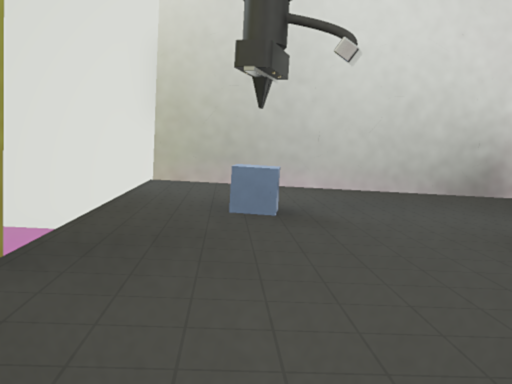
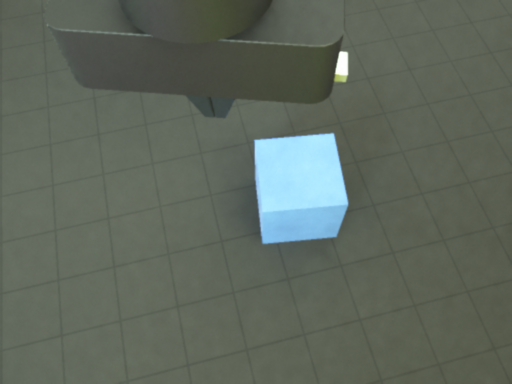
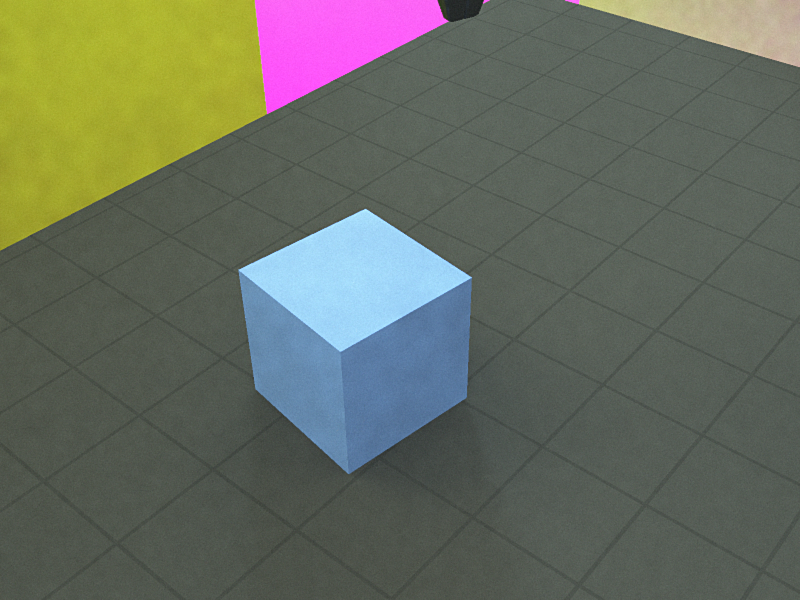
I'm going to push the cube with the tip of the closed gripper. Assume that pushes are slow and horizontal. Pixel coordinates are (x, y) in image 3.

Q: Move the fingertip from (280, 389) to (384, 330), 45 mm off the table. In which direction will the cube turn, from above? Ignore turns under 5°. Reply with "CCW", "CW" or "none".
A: CCW
